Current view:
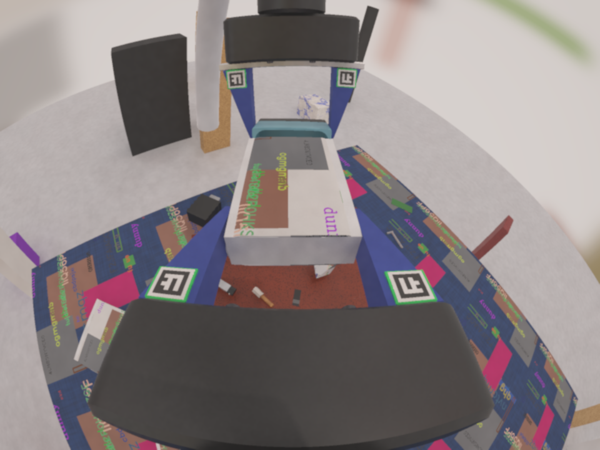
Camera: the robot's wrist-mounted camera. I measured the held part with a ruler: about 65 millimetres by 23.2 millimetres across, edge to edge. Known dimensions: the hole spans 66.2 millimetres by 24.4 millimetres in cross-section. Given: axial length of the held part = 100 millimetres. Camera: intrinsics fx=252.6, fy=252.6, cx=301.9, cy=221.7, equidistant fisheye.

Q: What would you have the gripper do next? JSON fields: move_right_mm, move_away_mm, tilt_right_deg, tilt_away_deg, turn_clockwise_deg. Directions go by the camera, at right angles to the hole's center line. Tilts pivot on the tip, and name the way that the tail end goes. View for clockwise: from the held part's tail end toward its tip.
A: {"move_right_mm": 1.0, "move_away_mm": 2.5, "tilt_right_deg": -2, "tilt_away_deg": -11, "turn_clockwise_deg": 0}

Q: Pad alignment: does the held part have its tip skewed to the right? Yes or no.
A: no

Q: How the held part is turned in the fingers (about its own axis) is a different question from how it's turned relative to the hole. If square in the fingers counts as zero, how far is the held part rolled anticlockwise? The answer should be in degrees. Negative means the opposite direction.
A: 0
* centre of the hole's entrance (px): (291, 143)
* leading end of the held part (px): (290, 150)
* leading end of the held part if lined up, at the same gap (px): (291, 153)
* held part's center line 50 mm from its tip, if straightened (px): (288, 174)
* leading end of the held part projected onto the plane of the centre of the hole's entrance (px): (290, 140)
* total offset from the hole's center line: 2.7 mm
